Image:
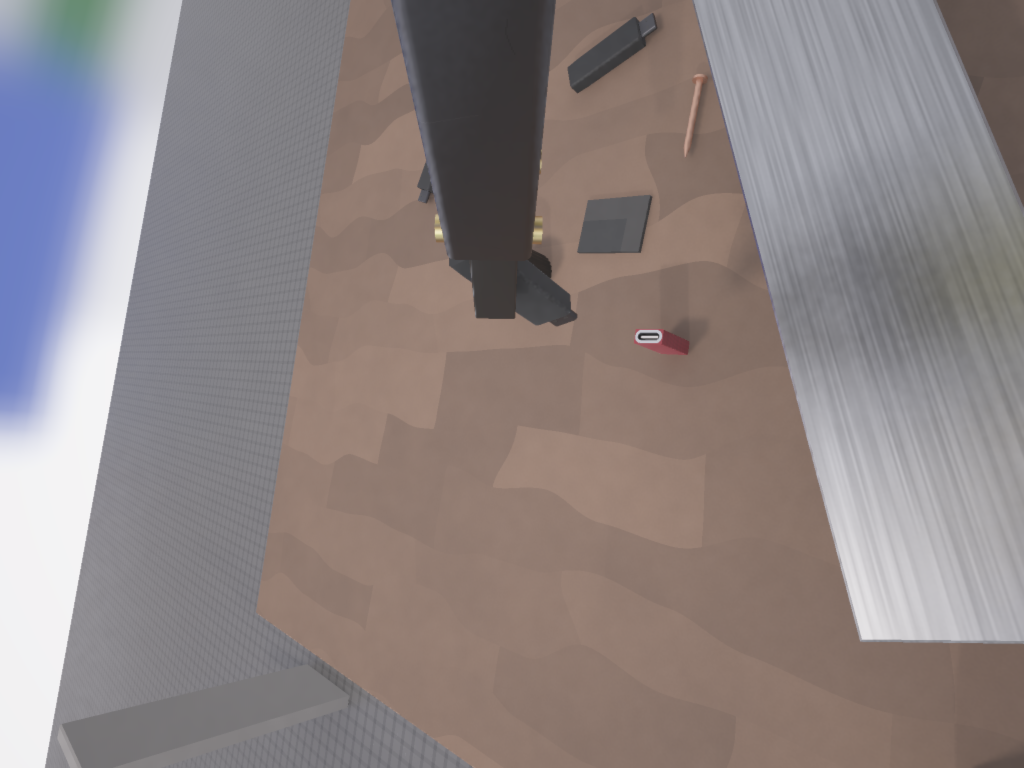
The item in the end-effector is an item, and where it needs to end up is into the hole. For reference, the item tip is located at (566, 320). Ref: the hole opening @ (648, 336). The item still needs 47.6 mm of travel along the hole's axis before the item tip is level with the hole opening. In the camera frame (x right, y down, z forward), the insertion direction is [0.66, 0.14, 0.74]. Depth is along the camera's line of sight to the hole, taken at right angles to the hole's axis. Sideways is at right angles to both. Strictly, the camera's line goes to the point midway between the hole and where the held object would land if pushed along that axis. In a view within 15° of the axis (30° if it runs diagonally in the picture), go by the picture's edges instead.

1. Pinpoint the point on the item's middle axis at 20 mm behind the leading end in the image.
(526, 290)

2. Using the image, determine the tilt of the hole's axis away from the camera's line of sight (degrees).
31.0 deg

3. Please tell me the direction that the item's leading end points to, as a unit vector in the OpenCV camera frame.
[0.62, 0.32, 0.72]

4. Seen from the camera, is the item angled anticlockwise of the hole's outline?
Yes

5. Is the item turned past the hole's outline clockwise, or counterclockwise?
counterclockwise
